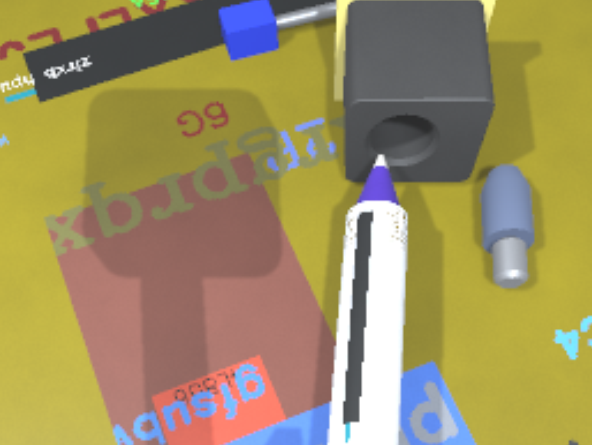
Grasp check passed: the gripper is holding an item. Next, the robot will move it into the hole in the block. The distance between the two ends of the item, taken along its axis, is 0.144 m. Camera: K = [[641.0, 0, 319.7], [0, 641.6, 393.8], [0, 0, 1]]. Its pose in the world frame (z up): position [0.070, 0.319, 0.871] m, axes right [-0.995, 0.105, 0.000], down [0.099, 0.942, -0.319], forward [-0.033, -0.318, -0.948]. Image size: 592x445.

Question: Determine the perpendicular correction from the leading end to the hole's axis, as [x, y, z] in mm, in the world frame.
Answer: [-6.3, 0.6, 1.5]
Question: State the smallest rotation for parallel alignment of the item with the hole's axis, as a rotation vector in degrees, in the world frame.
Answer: [-2, 0, 5]
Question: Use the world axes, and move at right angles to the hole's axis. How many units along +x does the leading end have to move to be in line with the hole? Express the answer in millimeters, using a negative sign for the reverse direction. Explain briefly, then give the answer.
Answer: Move right ≈ 6.5 mm, along [-0.99, 0.10, 0.14]
Move to the far side ≈ -0.6 mm, along [-0.14, 0.01, -0.99]
x: 6.5 × -0.99 + -0.6 × -0.14 = -6.4 mm
So: -6.4
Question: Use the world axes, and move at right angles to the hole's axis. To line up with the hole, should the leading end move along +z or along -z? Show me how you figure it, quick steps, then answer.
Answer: Move right ≈ 6.5 mm, along [-0.99, 0.10, 0.14]
Move to the far side ≈ -0.6 mm, along [-0.14, 0.01, -0.99]
z: 6.5 × 0.14 + -0.6 × -0.99 = 1.5 mm
So: +z
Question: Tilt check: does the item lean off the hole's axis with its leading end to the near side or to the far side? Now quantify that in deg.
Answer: 2° to the far side
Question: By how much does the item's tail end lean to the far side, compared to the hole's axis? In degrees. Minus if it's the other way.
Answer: -2
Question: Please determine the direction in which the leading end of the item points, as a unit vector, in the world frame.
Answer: [-0.19, -0.98, -0.03]
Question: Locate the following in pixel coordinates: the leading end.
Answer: (381, 156)
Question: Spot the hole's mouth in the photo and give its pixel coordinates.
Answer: (402, 142)
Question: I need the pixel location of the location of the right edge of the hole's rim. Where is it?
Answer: (434, 138)
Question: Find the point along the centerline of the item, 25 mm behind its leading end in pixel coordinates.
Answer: (376, 226)
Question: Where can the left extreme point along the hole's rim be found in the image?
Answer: (370, 145)
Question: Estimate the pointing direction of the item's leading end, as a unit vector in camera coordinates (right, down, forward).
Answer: [0.08, -0.93, 0.35]
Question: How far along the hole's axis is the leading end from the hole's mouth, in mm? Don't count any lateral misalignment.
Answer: 4.1 mm
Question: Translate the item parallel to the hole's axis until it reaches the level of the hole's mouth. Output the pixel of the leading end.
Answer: (380, 145)
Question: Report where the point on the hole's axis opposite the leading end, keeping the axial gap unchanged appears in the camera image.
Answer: (402, 153)
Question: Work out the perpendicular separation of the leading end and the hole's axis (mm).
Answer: 6.5
